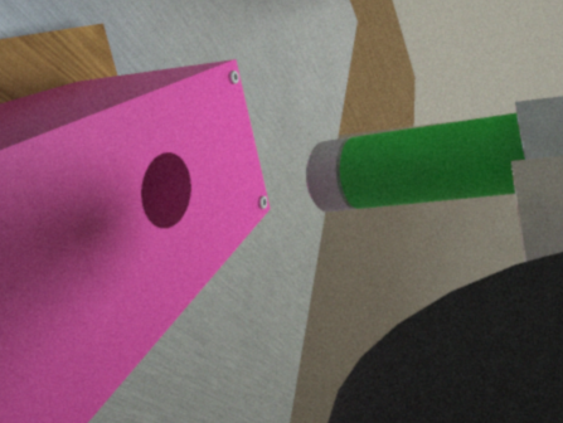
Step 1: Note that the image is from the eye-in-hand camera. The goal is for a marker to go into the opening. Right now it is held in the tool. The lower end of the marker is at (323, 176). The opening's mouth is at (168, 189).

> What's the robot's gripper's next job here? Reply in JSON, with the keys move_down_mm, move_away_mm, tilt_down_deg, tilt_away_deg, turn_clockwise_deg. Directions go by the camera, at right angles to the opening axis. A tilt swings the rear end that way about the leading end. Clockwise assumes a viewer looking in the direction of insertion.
{"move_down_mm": -0.9, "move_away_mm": 1.2, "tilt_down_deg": 1, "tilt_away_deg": 11, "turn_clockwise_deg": 0}
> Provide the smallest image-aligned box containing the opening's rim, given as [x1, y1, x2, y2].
[141, 152, 191, 228]
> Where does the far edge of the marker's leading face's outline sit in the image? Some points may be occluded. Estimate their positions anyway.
(338, 174)
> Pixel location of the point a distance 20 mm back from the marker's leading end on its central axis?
(395, 167)
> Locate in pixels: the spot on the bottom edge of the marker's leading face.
(325, 207)
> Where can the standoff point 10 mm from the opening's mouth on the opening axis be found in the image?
(202, 185)
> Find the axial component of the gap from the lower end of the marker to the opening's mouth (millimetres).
44
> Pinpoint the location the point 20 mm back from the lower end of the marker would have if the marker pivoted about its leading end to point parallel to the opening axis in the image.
(400, 168)
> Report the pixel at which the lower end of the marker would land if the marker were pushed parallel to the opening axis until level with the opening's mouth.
(164, 193)
